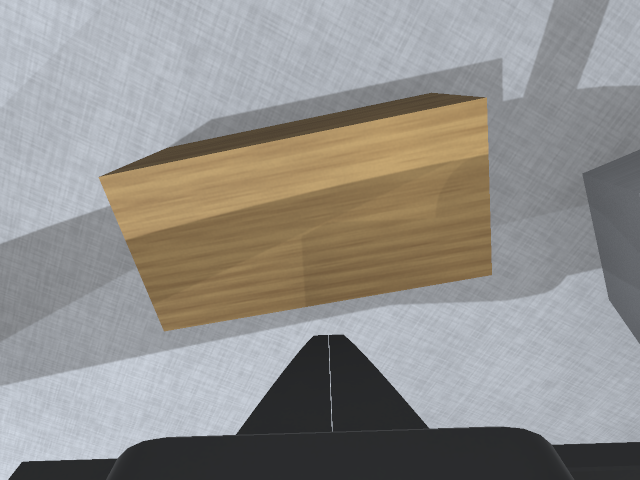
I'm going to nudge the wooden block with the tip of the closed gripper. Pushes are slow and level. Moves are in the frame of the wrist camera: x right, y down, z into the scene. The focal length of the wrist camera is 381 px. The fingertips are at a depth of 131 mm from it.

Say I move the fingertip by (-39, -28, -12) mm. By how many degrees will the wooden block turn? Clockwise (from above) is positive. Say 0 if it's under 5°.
22
